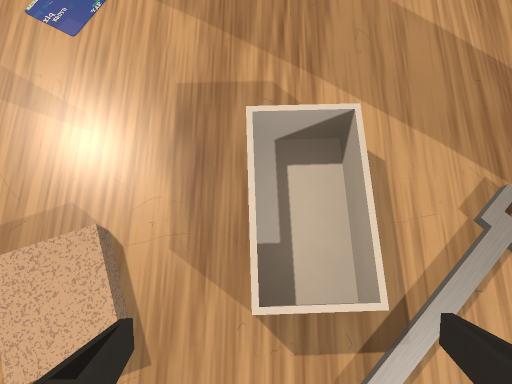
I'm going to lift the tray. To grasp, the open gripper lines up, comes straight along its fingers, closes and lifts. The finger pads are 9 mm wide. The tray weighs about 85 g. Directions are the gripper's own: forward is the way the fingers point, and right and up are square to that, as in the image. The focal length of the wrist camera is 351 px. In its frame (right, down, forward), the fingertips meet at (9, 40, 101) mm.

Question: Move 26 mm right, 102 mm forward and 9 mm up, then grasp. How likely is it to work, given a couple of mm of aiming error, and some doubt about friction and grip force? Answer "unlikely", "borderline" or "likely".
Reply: borderline

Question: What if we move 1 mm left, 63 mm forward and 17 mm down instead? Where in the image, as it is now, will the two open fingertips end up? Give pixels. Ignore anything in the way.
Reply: (177, 297) and (364, 294)

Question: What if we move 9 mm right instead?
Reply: (163, 333) and (469, 328)

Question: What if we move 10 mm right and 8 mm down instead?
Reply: (171, 360) and (473, 355)
